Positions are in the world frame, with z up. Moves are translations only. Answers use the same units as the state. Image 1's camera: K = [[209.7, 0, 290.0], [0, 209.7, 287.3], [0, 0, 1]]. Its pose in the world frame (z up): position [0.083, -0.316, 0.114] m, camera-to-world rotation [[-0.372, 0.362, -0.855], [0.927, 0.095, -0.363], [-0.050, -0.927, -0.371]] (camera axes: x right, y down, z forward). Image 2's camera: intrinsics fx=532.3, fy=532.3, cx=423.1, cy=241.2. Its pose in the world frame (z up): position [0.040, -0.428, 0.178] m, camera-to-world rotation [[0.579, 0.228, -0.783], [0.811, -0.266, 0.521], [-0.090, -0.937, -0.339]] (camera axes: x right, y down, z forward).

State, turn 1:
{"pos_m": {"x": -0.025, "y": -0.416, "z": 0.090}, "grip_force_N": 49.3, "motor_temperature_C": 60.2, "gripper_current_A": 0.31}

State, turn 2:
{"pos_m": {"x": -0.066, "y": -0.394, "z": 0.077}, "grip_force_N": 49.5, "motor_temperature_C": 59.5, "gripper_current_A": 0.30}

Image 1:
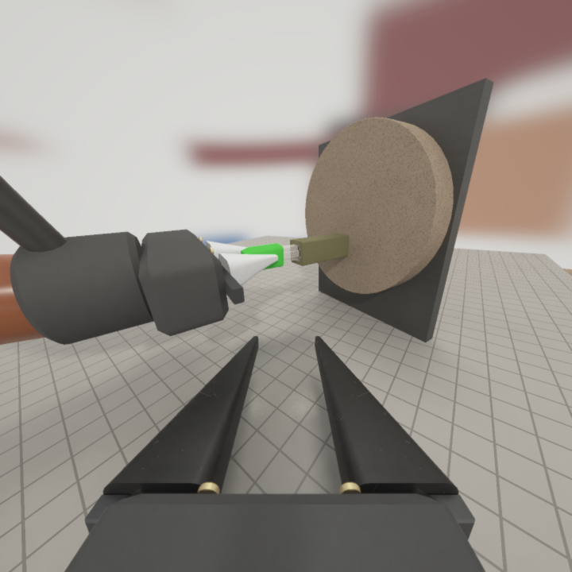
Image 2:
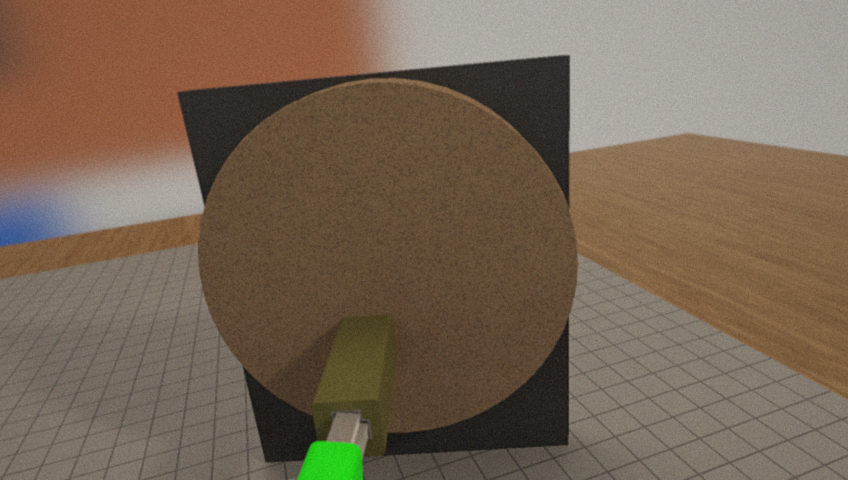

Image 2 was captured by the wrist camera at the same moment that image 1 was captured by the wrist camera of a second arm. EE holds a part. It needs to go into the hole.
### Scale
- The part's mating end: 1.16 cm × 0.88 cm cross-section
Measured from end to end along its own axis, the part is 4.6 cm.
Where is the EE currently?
{"x": -0.066, "y": -0.394, "z": 0.077}
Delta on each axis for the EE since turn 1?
{"x": -0.041, "y": 0.022, "z": -0.013}
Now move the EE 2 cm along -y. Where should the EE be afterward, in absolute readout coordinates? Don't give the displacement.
{"x": -0.066, "y": -0.414, "z": 0.077}
